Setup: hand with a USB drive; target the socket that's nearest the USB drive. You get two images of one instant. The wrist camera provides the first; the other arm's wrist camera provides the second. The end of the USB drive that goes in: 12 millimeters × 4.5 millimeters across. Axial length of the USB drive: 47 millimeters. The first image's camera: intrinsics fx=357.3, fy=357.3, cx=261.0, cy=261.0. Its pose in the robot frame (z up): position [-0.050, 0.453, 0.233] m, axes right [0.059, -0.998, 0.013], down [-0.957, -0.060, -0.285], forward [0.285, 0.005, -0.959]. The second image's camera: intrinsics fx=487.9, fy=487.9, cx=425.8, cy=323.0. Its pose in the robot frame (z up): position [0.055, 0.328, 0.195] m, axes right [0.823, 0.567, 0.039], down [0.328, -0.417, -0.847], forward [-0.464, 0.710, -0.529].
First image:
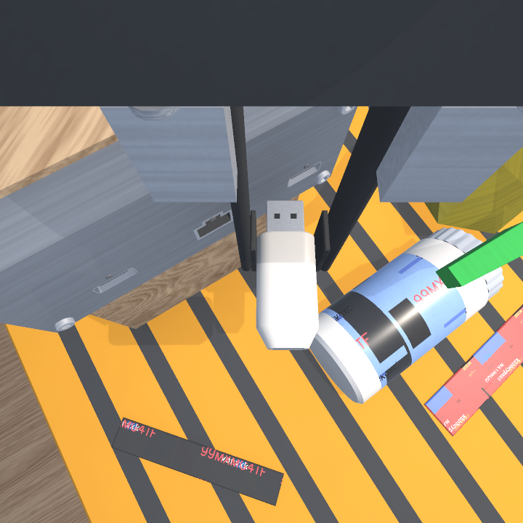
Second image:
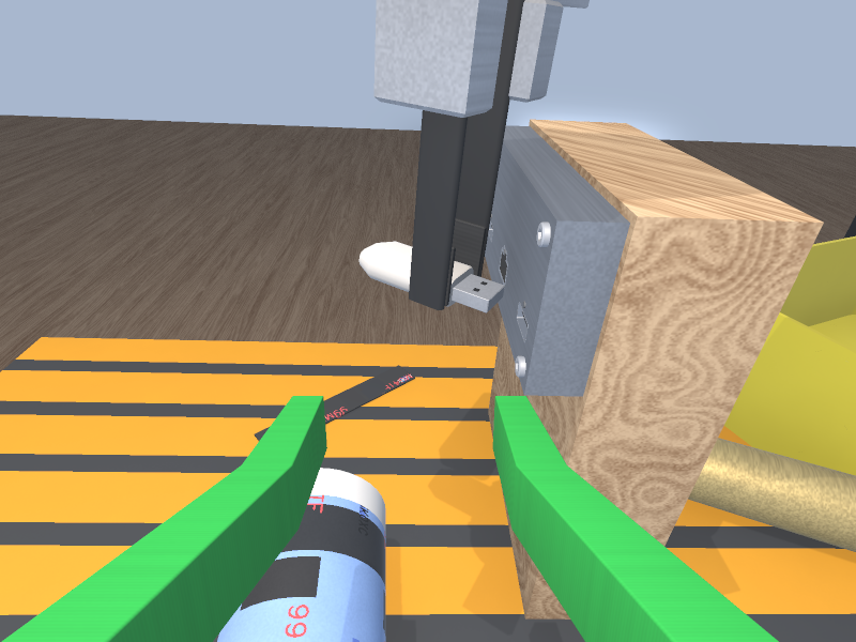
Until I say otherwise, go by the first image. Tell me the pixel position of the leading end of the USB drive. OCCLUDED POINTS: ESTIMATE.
(284, 203)
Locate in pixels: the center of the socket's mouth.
(304, 174)
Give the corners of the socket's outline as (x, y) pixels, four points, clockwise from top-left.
(289, 179), (320, 161), (318, 170), (287, 187)
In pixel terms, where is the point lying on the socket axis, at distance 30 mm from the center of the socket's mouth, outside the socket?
(356, 245)
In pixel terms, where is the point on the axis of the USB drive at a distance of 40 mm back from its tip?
(287, 324)
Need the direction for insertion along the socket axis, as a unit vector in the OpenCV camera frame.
[-0.53, -0.81, 0.23]
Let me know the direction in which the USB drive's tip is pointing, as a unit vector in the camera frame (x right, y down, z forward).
[0.00, -0.94, 0.33]
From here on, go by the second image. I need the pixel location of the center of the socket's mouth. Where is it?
(522, 321)
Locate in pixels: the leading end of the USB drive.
(496, 299)
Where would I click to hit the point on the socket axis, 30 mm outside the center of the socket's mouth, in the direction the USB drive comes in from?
(414, 318)
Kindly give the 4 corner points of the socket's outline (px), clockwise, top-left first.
(519, 302), (527, 325), (524, 342), (516, 317)
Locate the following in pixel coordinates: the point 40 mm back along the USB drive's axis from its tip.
(386, 260)
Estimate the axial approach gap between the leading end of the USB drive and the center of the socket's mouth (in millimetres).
5.7 mm
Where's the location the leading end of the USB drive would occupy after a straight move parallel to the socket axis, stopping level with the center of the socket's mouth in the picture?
(515, 299)
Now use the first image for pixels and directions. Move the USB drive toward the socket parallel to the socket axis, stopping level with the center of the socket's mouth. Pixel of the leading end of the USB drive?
(275, 190)
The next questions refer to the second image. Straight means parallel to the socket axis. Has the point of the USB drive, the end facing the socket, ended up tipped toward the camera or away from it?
Toward the camera
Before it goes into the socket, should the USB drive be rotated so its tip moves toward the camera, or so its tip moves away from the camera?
It should be rotated so its tip moves away from the camera.
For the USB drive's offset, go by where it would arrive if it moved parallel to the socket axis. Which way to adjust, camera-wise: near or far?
Near.
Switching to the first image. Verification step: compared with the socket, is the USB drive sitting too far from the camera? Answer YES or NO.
NO
